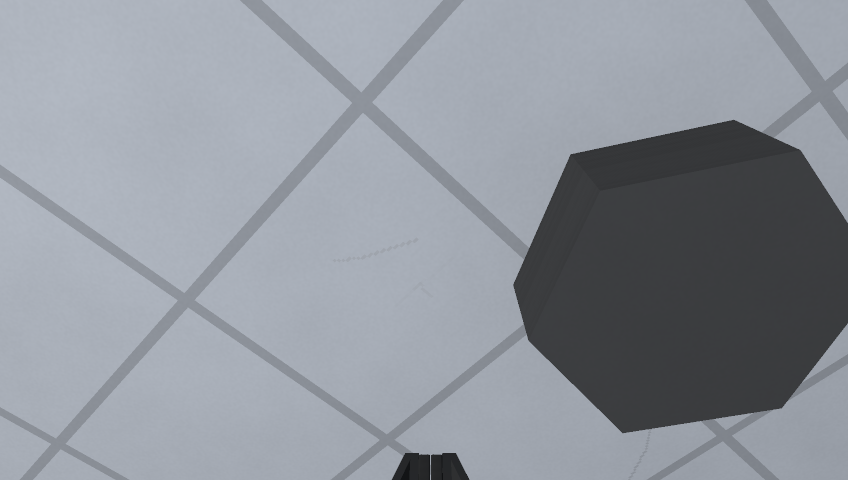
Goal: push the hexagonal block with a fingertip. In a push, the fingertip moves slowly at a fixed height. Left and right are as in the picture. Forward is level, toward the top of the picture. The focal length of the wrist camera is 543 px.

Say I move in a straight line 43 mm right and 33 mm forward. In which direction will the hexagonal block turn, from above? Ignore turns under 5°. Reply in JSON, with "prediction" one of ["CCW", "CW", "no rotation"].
{"prediction": "CCW"}
